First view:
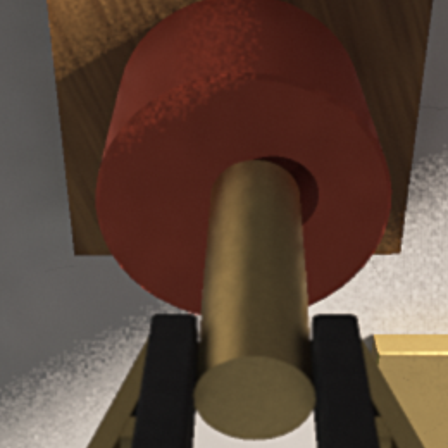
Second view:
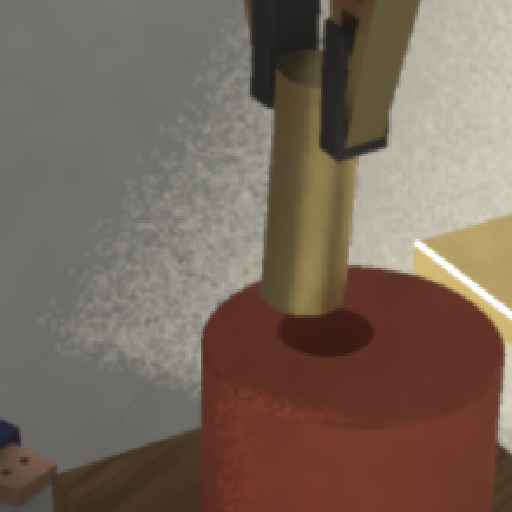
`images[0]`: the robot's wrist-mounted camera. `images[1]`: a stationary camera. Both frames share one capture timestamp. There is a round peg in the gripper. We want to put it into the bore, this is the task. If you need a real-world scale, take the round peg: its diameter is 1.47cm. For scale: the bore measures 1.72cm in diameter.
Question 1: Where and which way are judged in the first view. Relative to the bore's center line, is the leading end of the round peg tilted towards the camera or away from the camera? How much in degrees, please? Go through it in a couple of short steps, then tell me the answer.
Leading end at [255, 197]
30 mm back along its center line: [254, 327]
If it were straight, that would be at [263, 321]
The difference has a component of 5.1 px away from the camera
At about 5.73 px/mm, that's 5.1 / 5.73 = 0.9 mm
Its tail end leans asin(0.9 / 30) = 2° that way, so its leading end points towards the camera
Final answer: Towards, 2°
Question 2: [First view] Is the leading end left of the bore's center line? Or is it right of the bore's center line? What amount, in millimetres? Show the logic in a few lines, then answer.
Leading end at [255, 197], bore at [271, 196]
Gap along the axis ≈ 11.9 mm
Pushed straight in, it lands at [252, 161]
Its miss has a component of 15.9 px left
Scale that way ≈ 5.58 px/mm
Offset = 15.9 / 5.58 = 2.8 mm
Final answer: Left, 2.8 mm
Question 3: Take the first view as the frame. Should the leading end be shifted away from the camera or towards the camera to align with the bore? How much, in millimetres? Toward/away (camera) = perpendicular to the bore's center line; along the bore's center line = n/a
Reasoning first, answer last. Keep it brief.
The first view: leading end at [255, 197], bore at [271, 196]
The second view: leading end at [302, 292], bore at [325, 330]
Let g be the gap along the axis, d the offset away from the first view's camera, and s the offset to the right in the first view
s ≈ -2.9 mm
In the first view it looks -0.1 mm out along the axis: 0.55 g + 0.84 d + 0.01 s = -0.1
In the second view it looks 6.3 mm out along the axis: 0.85 g + 0.33 d + 0.4 s = 6.3
Solving: g = 11.8 mm, d = -7.8 mm
Final answer: Away, 7.8 mm
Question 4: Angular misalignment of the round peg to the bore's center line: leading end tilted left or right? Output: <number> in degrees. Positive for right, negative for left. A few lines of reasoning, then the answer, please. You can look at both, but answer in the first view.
Leading end at [255, 197]
30 mm back along its center line: [254, 327]
If it were straight, that would be at [263, 321]
The difference has a component of 9.2 px left
At about 7.49 px/mm, that's 9.2 / 7.49 = 1.2 mm
Its tail end leans asin(1.2 / 30) = 2° that way, so its leading end points right
Final answer: +2
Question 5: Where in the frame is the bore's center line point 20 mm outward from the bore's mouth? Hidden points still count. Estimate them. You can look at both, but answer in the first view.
[278, 265]
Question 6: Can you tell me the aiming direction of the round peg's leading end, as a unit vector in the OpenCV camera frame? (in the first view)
[0.02, -0.51, 0.86]
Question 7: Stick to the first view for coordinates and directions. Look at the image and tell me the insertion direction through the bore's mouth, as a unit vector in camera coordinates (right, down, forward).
[-0.02, -0.49, 0.87]
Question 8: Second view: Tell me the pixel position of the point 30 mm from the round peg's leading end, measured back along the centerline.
[316, 137]
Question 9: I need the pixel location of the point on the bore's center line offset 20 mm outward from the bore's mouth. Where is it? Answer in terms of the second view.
[329, 232]
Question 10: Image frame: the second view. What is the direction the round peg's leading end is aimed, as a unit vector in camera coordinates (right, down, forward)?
[-0.11, 0.83, 0.54]
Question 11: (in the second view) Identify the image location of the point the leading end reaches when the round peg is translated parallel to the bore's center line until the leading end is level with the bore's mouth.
[300, 351]
